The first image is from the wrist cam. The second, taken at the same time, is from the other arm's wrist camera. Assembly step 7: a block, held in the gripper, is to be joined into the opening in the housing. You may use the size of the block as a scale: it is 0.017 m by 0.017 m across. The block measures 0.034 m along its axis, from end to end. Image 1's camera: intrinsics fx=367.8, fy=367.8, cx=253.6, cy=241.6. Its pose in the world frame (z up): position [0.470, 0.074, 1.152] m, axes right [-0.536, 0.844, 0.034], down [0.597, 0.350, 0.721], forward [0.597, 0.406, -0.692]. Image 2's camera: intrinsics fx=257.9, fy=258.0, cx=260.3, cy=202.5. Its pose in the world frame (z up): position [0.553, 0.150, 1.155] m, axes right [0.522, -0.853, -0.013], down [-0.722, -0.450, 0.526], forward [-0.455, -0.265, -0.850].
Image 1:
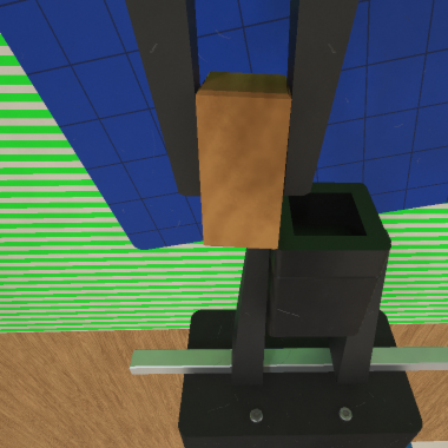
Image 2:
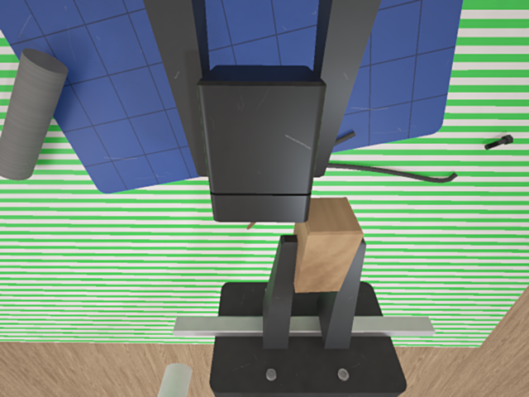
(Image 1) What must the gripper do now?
Tilt the block's tail end 7 degrees toward the camera, pivoting on its tip. Turn it 3 degrees counterclockwise, as seen from its tail end. Shift the block 20.6 mm right and 11.2 mm away from the camera. Then push it straight in.
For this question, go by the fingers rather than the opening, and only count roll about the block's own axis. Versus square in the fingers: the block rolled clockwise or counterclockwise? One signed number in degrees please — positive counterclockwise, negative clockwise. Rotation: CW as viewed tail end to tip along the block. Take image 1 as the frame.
-3
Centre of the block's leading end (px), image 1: [242, 228]
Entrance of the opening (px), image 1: [324, 212]
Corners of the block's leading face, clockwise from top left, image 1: [215, 211], [273, 213], [274, 249], [207, 245]
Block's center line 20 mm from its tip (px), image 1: [244, 152]
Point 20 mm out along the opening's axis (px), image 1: [337, 145]
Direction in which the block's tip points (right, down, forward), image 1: [-0.04, 0.81, 0.59]
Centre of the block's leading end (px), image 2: [329, 213]
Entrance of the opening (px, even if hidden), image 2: [260, 196]
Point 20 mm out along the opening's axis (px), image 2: [260, 239]
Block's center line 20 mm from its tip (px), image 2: [318, 251]
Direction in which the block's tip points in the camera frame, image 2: [0.02, -0.74, -0.67]
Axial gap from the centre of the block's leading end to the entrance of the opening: 1.2 mm
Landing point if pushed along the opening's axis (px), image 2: [330, 210]
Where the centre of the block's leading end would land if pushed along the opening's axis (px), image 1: [242, 232]
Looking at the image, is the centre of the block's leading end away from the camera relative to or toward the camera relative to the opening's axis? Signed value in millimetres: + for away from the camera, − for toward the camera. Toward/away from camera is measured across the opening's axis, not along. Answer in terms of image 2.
-4.4
